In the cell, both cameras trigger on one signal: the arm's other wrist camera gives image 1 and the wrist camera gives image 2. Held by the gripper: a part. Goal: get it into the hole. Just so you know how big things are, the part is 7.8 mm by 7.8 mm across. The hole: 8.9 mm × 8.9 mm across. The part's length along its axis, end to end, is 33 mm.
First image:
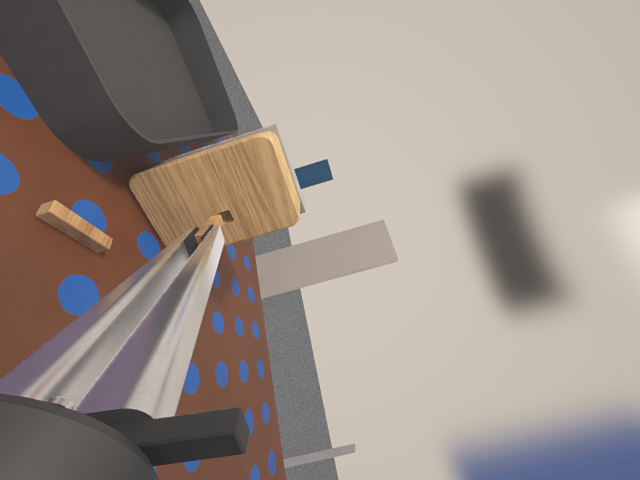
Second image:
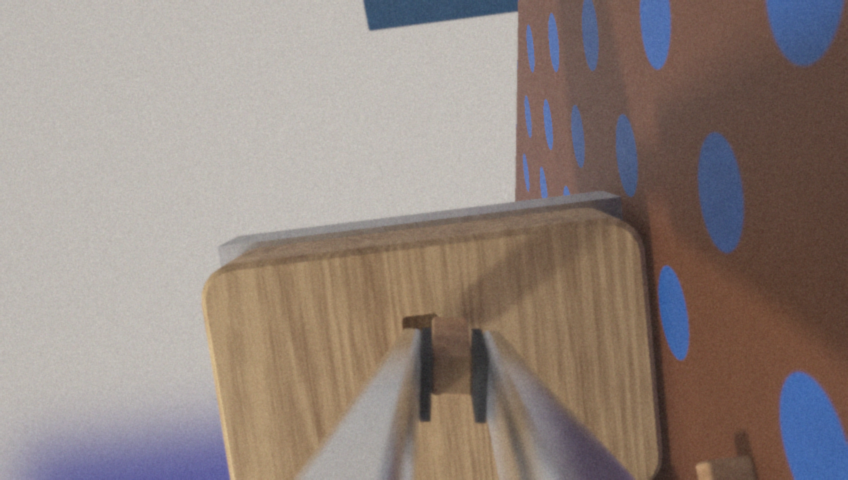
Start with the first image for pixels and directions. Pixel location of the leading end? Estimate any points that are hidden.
(217, 220)
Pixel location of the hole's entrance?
(226, 217)
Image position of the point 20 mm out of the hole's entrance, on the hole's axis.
(218, 228)
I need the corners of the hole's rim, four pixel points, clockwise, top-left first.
(217, 213), (229, 209), (234, 220), (222, 224)
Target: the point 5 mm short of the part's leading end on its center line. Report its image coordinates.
(215, 222)
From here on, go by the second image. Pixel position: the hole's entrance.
(422, 333)
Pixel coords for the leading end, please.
(449, 332)
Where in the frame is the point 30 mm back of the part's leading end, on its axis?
(451, 371)
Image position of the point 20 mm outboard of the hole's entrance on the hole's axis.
(421, 357)
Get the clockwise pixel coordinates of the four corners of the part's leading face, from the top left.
(434, 318), (464, 318), (463, 347), (434, 346)
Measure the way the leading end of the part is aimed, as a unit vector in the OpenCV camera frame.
[0.02, -0.13, 0.99]
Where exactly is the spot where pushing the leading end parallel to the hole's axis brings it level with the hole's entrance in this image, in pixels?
(448, 330)
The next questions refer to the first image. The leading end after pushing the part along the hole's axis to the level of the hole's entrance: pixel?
(217, 219)
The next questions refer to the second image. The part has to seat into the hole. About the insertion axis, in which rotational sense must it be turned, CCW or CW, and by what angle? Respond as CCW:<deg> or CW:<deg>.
CCW:8
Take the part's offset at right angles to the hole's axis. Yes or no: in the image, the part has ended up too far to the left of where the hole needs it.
No
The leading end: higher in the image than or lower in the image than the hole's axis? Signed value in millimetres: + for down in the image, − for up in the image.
-0.6
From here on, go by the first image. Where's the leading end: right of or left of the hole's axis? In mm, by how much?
left, 6.0 mm
